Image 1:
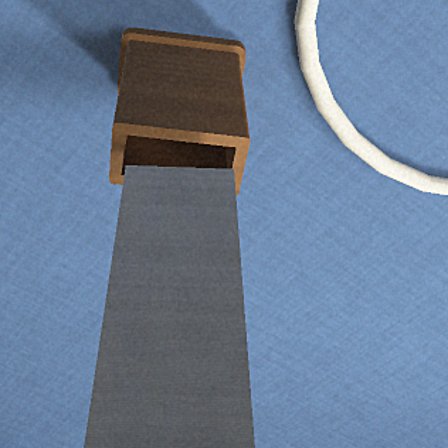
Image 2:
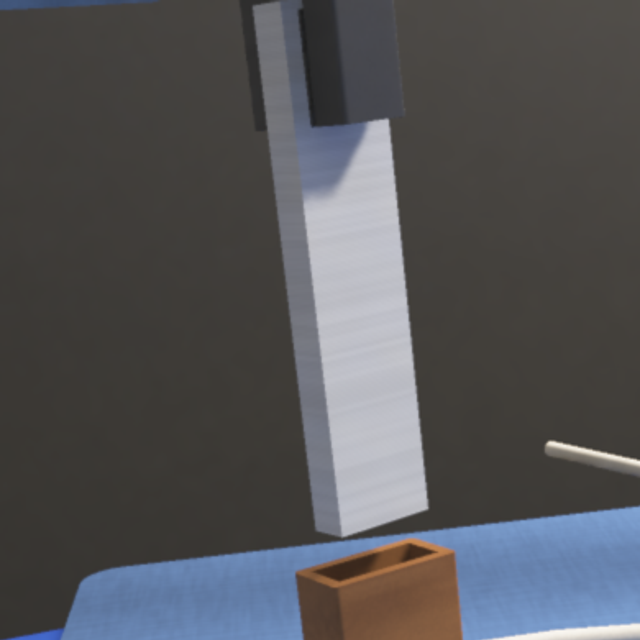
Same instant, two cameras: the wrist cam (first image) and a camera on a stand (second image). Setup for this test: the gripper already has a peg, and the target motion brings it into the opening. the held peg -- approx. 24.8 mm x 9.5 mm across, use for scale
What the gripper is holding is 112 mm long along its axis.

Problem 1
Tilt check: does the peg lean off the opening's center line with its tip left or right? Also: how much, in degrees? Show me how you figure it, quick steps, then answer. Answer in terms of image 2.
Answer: Tip at [372, 519]
50 mm back along its center line: [347, 298]
If it were straight, that would be at [349, 298]
The difference has a component of 1.2 px left
At about 4.63 px/mm, that's 1.2 / 4.63 = 0.3 mm
Its back end leans asin(0.3 / 50) = 0° that way
Answer: 0 degrees
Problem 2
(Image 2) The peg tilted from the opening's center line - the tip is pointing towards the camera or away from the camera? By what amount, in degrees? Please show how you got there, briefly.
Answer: If it were straight, the peg would be seen about 74° from end-on
It's seen about 74° from end-on
Its back end leans 74 - 74 = 0°
Answer: 0 degrees
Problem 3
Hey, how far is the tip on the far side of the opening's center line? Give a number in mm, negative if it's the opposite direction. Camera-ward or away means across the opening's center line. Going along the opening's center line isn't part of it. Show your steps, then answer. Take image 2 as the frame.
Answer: Image 2: tip at [372, 519], opening at [375, 561]
Image 1: tip at [179, 184], opening at [177, 161]
Let g be the gap along the axis, d the offset away from image 2's camera, and s the offset to the right in image 2
s ≈ 0.4 mm
In image 2 it looks 9.4 mm out along the axis: 0.96 g + 0.29 d = 9.4
In image 1 it looks 5.3 mm out along the axis: 0.54 g - 0.66 d + 0.52 s = 5.3
Solving: g = 9.7 mm, d = 0.2 mm
Answer: 0.2
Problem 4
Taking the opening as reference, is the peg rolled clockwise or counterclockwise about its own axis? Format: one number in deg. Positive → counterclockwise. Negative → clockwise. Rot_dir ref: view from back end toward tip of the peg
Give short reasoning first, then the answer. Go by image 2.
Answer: Across its tip, its midline runs from [329, 533] to [414, 506]
Matched to the opening, that would run from [326, 533] to [417, 506]
So it's rolled about 5° counterclockwise
Answer: 5
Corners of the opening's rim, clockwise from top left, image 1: [124, 134], [236, 147], [228, 186], [121, 175]
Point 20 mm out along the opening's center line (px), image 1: [176, 210]
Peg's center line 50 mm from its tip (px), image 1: [173, 345]
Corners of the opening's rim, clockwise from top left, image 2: [311, 571], [409, 542], [438, 552], [339, 581]
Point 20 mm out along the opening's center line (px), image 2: [366, 476]
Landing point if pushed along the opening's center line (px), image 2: [376, 561]
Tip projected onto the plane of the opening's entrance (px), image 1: [179, 161]
